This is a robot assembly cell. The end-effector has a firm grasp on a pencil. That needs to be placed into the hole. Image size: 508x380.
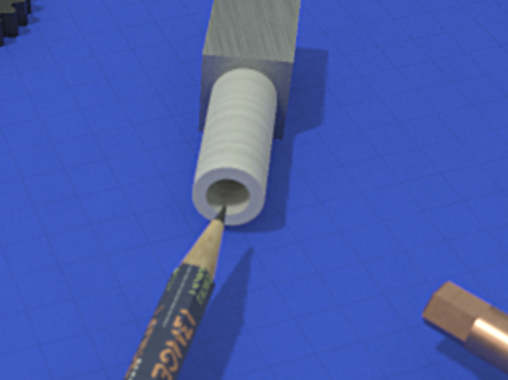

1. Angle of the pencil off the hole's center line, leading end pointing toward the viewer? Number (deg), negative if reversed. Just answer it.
1.0
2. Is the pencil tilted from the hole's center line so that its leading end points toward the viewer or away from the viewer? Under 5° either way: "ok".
ok
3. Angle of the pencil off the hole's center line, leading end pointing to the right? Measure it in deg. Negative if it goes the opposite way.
9.9
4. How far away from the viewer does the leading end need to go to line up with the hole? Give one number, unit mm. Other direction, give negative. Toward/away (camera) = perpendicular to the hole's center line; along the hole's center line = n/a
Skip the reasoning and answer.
3.8
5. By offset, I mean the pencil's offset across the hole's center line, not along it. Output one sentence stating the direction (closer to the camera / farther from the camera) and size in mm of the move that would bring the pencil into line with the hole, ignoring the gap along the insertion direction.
Move it 3.8 mm farther from the camera.
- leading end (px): (224, 208)
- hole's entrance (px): (228, 197)
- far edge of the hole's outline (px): (225, 214)
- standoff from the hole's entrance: 8.3 mm
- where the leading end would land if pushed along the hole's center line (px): (228, 182)
